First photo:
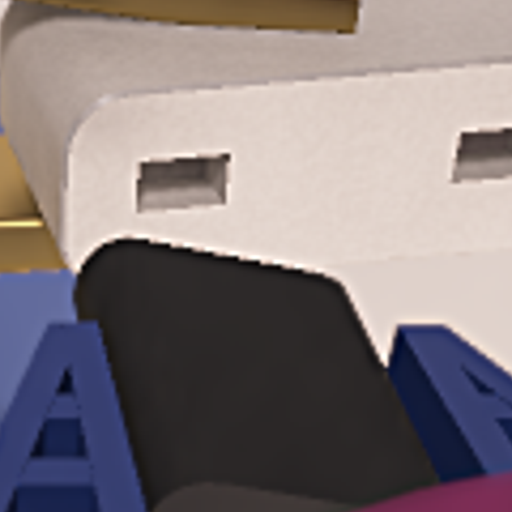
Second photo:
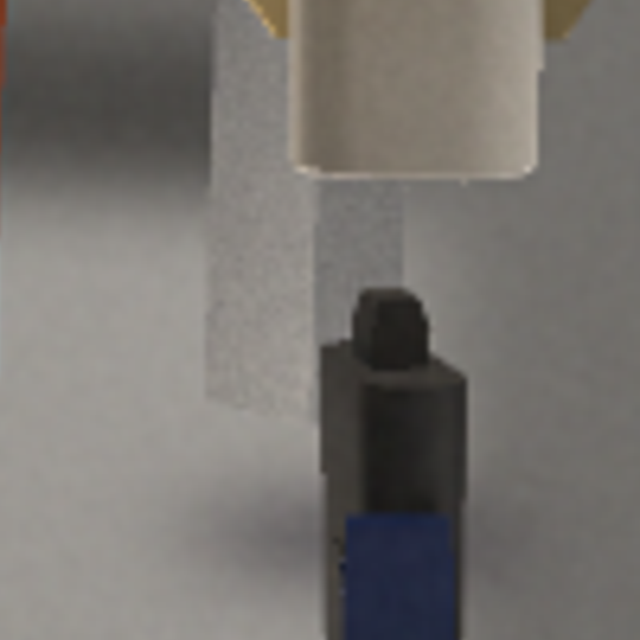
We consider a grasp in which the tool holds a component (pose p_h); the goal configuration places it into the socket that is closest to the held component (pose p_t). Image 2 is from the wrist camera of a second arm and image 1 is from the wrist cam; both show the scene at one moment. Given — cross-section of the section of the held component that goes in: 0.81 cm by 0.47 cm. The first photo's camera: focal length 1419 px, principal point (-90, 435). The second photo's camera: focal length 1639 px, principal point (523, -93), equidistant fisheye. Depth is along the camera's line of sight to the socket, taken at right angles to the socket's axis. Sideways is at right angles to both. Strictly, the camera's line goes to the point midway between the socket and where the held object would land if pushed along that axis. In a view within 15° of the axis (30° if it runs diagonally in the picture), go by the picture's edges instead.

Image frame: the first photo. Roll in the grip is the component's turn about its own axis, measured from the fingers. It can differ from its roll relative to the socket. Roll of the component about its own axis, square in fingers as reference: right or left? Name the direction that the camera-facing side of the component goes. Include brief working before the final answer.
Across its leading end, its midline runs from (166, 262) to (232, 275)
Square in the fingers, that would run from (164, 269) to (234, 269)
So it's rolled about 11° right
Answer: right

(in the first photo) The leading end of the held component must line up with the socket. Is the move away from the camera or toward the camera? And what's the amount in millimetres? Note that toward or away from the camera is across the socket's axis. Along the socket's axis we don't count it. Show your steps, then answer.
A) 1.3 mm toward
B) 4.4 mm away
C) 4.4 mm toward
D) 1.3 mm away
The first photo: leading end at (199, 269), socket at (182, 183)
The second photo: leading end at (390, 293), socket at (422, 158)
Let g be the gap along the axis, d the offset away from the first photo's camera, and s the offset to the right in the first photo
s ≈ -2.7 mm
In the first photo it looks 6.7 mm out along the axis: 0.51 g + 0.86 d + 0.02 s = 6.7
In the second photo it looks 11.2 mm out along the axis: 0.99 g - 0.09 d - 0.13 s = 11.2
Solving: g = 11.1 mm, d = 1.3 mm
Answer: A

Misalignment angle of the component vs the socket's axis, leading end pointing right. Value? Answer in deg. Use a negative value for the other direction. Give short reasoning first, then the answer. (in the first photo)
Leading end at (199, 269)
30 mm back along its center line: (281, 486)
If it were straight, that would be at (332, 481)
The difference has a component of 45.0 px left
At about 15.24 px/mm, that's 45.0 / 15.24 = 3.0 mm
Its rear end leans asin(3.0 / 30) = 6° that way, so its leading end points right
Answer: 6

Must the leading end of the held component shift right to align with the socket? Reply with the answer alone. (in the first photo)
yes

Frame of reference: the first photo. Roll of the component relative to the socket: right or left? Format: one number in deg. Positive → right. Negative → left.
14
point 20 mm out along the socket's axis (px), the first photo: (255, 292)
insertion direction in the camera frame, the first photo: [-0.13, -0.57, 0.81]
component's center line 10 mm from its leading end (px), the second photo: (389, 410)
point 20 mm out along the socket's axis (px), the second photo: (421, 389)
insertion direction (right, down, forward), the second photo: [0.02, -1.00, -0.01]
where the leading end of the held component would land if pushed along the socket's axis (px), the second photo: (391, 160)
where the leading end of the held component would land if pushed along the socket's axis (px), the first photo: (162, 210)

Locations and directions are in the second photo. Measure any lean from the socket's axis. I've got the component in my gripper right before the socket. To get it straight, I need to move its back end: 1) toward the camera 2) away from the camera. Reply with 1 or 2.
2

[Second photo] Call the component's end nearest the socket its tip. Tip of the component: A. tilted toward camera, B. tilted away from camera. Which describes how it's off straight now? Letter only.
B
